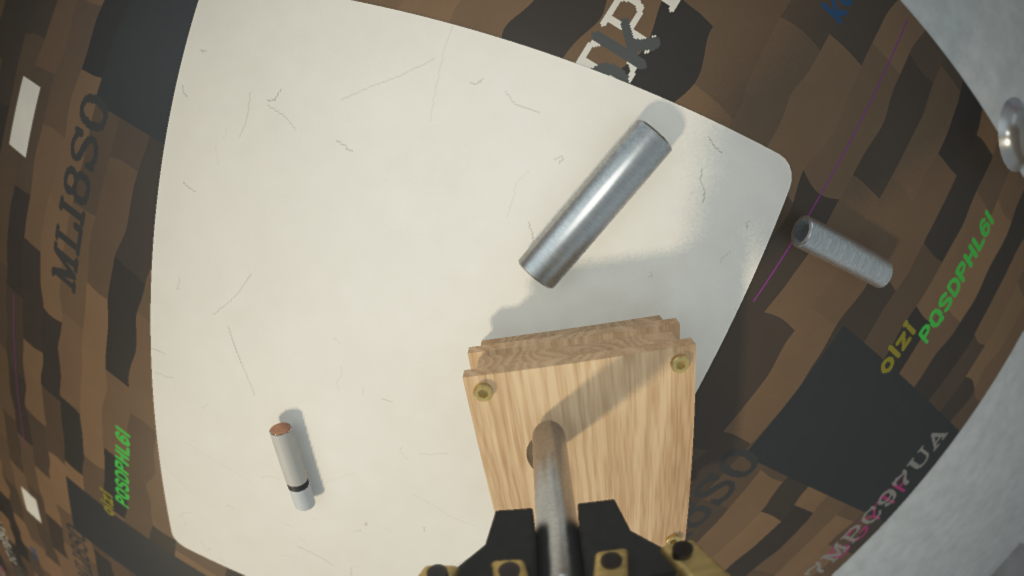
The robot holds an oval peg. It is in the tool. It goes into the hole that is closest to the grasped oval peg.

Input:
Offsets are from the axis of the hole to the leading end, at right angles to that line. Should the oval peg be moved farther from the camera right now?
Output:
Yes

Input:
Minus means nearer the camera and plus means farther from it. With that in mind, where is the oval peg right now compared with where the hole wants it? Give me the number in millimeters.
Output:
-8 mm

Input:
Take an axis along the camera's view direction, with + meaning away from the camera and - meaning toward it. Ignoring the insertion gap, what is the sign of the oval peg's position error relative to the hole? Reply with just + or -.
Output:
-

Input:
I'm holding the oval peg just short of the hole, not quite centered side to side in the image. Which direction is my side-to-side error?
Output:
Rightward.

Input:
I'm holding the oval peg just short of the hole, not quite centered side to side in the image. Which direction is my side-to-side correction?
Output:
Leftward.

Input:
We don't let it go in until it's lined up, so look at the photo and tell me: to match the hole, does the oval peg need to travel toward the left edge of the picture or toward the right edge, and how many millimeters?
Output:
Toward the left edge, 1 mm
